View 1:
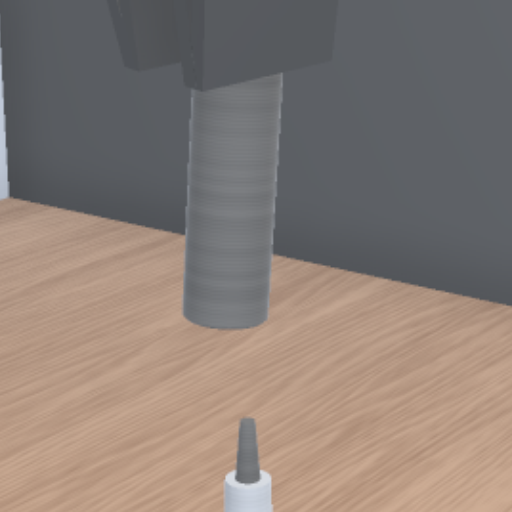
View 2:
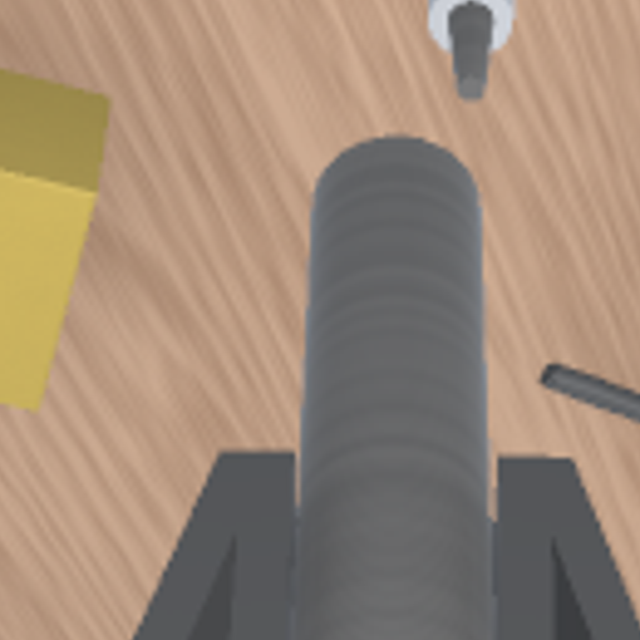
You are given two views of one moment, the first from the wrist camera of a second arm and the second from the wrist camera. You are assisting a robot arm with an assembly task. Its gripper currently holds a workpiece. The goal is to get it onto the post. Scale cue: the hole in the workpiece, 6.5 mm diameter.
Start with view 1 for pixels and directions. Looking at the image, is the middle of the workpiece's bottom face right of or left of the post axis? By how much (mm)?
Left, 2.5 mm
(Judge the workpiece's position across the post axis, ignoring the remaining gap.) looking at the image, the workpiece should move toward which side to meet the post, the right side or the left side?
the right side
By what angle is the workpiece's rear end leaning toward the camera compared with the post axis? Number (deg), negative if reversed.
-1
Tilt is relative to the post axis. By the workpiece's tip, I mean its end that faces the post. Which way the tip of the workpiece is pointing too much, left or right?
It points too much to the left.
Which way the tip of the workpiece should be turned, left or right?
It should be turned to the right.
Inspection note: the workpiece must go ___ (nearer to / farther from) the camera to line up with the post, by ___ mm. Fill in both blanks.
Nearer to, 3.7 mm
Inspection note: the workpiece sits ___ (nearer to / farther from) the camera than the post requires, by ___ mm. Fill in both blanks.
Farther from, 3.7 mm
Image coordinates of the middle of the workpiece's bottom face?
(225, 316)
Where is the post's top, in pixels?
(247, 420)
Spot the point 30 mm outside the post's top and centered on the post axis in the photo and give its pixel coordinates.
(245, 170)
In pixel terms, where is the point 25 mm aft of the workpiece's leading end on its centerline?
(236, 104)
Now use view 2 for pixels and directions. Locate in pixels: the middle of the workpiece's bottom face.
(396, 205)
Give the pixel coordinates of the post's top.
(471, 89)
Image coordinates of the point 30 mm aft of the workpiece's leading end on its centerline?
(393, 539)
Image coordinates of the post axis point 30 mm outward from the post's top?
(472, 415)
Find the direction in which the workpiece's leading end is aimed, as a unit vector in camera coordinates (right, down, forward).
[0.01, -0.70, 0.71]
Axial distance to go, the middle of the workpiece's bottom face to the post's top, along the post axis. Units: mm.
11.6 mm
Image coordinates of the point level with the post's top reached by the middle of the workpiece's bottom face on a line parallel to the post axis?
(399, 90)
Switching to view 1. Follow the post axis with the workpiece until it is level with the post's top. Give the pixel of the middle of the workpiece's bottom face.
(226, 408)
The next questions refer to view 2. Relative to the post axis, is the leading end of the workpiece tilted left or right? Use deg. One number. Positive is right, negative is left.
-1
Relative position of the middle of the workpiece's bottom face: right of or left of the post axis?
Left
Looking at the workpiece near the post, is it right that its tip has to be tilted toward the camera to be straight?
Yes
